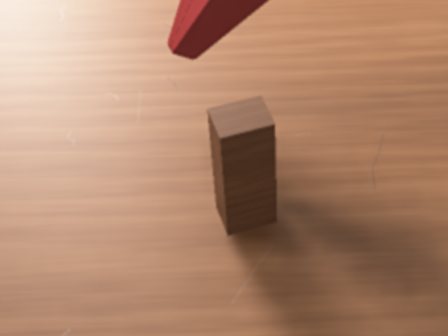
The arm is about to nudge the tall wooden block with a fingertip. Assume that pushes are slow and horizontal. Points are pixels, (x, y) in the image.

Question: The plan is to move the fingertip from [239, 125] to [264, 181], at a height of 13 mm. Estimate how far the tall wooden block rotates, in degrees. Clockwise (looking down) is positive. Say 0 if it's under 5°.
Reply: 28
